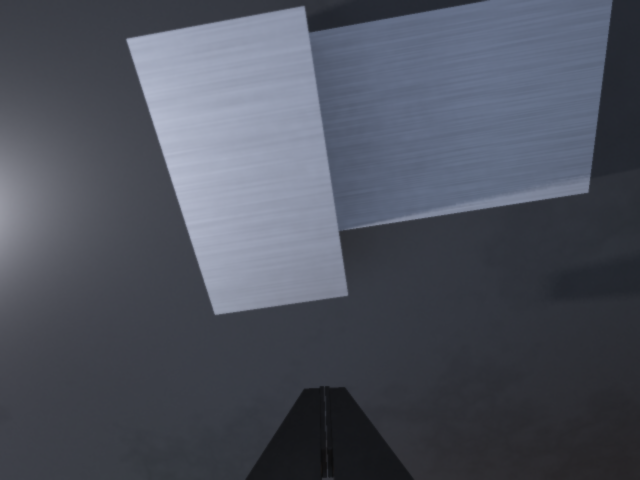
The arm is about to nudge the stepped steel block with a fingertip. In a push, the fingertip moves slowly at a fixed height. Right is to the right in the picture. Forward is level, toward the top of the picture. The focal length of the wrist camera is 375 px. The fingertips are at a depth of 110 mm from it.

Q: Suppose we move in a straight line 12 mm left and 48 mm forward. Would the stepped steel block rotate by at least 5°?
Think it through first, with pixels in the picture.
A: The push goes from (325, 399) to (278, 251).
In the picture, it goes mostly up.
The center of mass is at (340, 143). Projected to the push's height, it's at (346, 158).
The push's line passes left of the center of mass.
Pushing up, left of the center of mass, turns it clockwise.
Answer: Yes.
